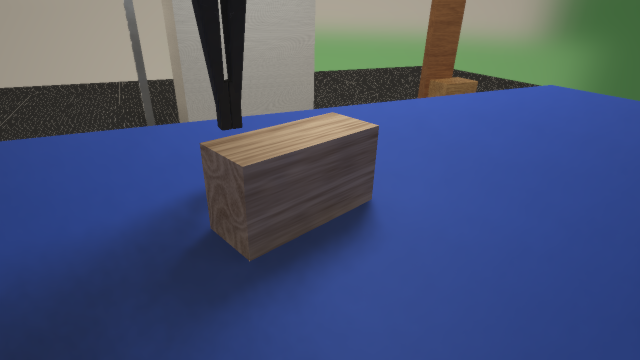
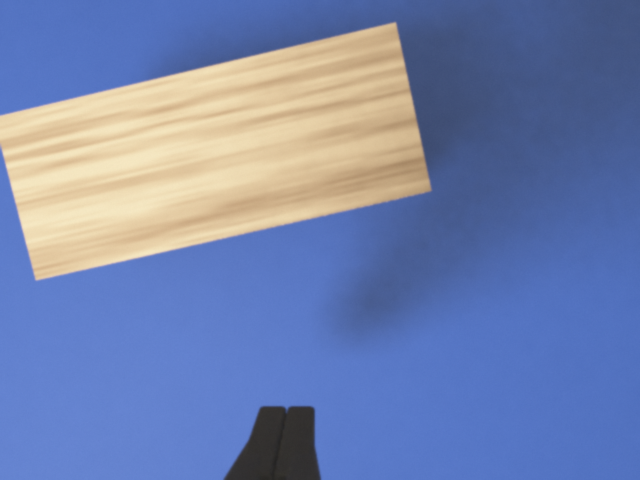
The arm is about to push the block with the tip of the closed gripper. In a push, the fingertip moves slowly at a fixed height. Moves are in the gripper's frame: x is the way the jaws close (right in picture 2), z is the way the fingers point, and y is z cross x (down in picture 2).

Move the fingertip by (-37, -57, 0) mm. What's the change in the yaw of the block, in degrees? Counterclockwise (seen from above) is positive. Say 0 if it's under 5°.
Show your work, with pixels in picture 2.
The push goes from (287, 423) to (132, 193).
In picture 2, it goes mostly up.
The center of mass is at (234, 166). Projected to the push's height, it's at (225, 161).
The push's line passes left of the center of mass.
Pushing up, left of the center of mass, turns it clockwise.
Answer: -24
